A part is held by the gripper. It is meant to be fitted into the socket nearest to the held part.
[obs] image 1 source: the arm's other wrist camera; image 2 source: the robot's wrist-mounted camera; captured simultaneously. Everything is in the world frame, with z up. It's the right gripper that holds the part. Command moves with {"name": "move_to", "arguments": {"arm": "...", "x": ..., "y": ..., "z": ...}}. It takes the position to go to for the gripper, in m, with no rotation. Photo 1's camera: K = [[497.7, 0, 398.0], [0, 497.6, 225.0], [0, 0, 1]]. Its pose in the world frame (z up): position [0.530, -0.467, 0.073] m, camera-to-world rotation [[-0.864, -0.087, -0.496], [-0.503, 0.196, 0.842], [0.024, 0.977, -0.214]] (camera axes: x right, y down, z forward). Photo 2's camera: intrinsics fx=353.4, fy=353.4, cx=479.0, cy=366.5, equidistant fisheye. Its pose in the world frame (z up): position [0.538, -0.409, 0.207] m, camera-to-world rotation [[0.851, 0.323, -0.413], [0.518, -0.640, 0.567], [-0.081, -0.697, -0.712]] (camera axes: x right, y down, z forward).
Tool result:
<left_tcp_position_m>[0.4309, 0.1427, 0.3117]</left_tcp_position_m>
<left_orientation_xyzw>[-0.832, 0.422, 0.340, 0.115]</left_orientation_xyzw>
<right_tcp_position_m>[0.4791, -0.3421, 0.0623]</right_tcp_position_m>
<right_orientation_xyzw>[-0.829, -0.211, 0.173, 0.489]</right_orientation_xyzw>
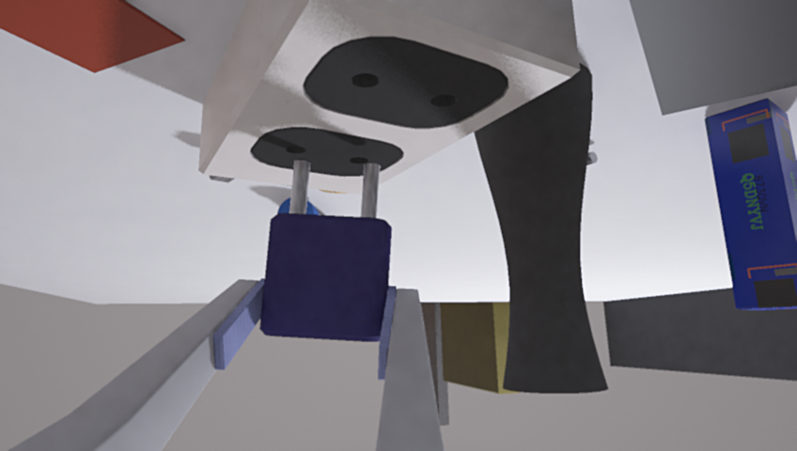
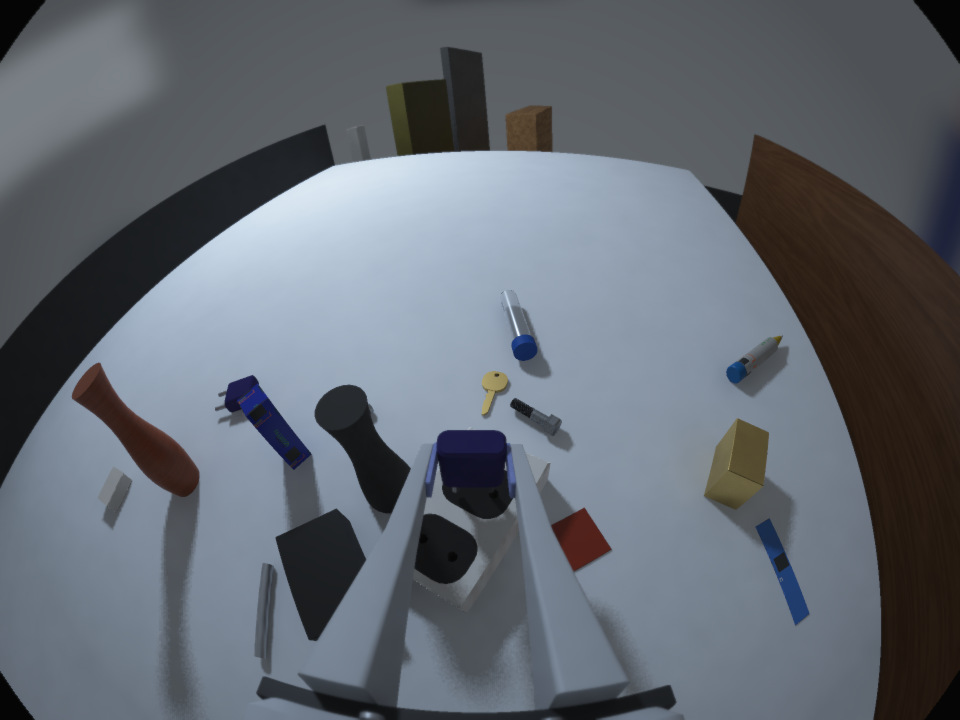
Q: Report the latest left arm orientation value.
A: [-0.832, 0.422, 0.340, 0.115]
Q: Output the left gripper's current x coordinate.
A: 0.4309
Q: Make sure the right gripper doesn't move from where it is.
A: {"name": "move_to", "arguments": {"arm": "right", "x": 0.4791, "y": -0.3421, "z": 0.0623}}
